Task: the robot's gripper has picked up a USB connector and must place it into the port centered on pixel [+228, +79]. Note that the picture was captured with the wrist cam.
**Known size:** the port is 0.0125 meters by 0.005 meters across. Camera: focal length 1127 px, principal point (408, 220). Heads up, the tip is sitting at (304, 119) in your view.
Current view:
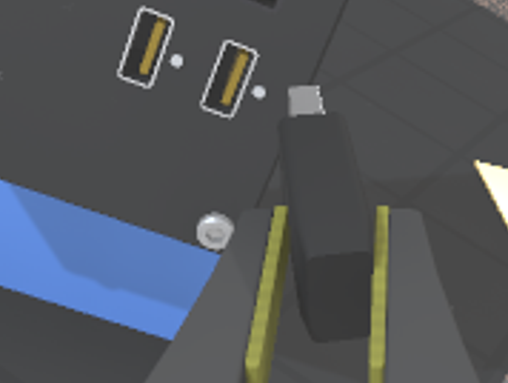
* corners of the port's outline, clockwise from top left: (226, 41), (256, 53), (230, 116), (202, 105)
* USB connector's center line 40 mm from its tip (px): (337, 281)
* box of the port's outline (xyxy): [202, 41, 256, 116]
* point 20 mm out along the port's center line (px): (214, 136)
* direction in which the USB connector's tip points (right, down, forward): [-0.18, -0.59, 0.79]
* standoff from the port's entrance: 14 mm
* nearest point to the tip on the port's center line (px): (218, 118)
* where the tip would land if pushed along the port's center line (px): (309, 80)
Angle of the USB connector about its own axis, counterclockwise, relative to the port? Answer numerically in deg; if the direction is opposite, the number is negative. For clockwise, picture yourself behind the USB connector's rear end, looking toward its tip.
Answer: 24
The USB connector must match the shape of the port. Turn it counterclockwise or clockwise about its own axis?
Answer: clockwise
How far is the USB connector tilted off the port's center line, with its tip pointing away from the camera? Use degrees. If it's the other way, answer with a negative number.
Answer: -3
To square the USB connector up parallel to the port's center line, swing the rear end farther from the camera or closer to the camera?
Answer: closer
